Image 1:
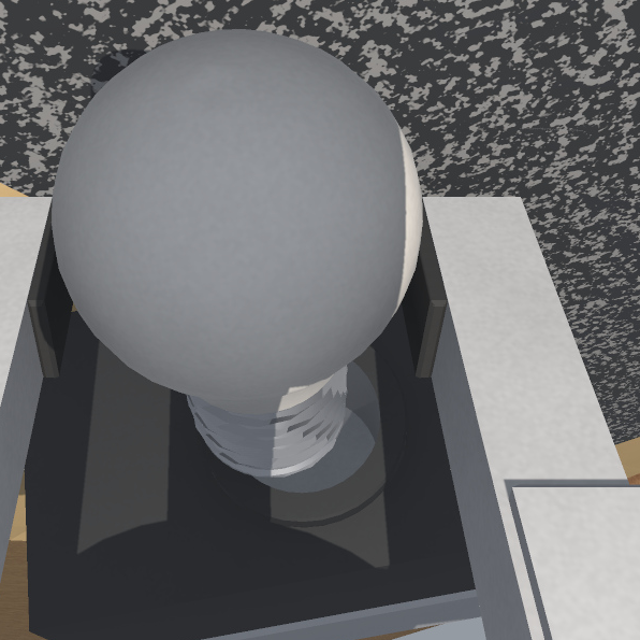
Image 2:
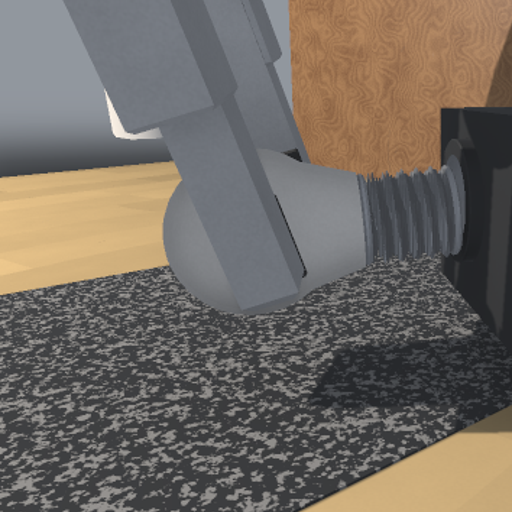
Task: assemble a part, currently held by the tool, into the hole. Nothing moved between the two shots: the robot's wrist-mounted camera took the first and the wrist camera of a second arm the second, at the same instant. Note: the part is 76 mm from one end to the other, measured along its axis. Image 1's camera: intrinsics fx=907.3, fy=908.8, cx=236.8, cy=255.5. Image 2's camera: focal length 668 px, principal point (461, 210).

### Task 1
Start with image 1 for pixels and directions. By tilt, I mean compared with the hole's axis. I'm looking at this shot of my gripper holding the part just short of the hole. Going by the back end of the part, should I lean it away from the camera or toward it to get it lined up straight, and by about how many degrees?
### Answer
Toward the camera, 4°

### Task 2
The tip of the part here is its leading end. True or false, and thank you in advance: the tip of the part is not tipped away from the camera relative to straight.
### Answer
True

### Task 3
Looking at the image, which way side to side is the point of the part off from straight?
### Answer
Left

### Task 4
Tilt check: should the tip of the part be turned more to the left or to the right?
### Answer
right

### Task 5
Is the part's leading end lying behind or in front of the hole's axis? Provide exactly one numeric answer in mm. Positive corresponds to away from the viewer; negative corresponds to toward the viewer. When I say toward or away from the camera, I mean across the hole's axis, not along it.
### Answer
2.0

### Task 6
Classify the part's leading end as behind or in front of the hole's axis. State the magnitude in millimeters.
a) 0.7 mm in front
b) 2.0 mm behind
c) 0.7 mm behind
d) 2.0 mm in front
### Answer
b

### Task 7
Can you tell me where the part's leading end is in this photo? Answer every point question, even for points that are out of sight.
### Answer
(270, 407)

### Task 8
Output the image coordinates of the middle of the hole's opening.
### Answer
(301, 415)

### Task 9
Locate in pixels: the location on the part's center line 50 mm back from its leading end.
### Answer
(240, 236)

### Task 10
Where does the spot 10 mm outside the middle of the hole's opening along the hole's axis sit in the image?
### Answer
(297, 393)

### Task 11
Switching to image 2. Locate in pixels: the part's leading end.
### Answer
(453, 210)

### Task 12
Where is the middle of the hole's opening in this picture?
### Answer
(453, 200)

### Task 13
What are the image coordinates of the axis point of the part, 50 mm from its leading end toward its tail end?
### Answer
(269, 229)

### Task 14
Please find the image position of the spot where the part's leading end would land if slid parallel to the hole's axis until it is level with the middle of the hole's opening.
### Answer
(457, 209)

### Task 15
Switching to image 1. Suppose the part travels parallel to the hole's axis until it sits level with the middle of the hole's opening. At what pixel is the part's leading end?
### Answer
(271, 410)
